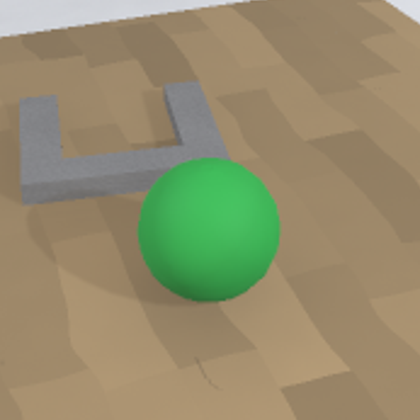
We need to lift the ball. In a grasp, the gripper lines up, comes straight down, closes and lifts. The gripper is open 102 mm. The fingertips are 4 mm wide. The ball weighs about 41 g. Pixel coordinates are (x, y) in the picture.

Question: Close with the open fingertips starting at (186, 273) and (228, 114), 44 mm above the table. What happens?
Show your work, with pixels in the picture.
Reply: Way in: clear.
The fingers overlap it by 6 mm from their tips.
They meet a corner or a slope.
That's too steep for friction to hold.
Answer: It slips out of the fingers as they lift.
